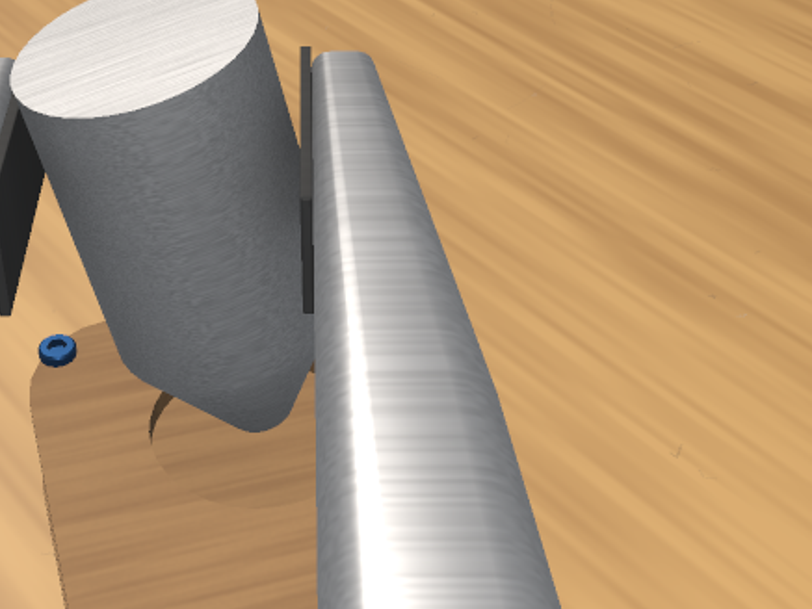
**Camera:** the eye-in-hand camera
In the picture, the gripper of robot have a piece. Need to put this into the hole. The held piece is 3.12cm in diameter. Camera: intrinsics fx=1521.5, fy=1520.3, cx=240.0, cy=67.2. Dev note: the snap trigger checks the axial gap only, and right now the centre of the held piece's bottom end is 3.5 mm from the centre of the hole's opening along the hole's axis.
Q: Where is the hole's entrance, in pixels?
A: [259, 422]
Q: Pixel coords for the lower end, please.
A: [261, 408]
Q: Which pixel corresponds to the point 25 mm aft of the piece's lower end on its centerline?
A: [214, 273]
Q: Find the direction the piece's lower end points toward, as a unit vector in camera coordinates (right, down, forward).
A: [0.26, 0.83, 0.50]
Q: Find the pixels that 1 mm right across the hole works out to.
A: 7.0
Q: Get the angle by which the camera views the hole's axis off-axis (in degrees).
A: 45
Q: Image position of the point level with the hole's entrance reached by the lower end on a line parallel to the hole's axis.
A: [262, 426]
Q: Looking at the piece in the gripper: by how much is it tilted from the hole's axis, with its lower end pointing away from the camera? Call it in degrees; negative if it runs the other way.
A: -1
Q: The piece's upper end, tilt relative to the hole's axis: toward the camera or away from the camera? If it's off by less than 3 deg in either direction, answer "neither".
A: neither
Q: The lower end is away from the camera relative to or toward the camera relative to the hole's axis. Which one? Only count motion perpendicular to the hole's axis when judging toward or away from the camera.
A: toward
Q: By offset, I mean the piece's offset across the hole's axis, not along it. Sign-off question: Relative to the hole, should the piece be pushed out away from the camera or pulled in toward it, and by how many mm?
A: Out away from the camera, 0.9 mm
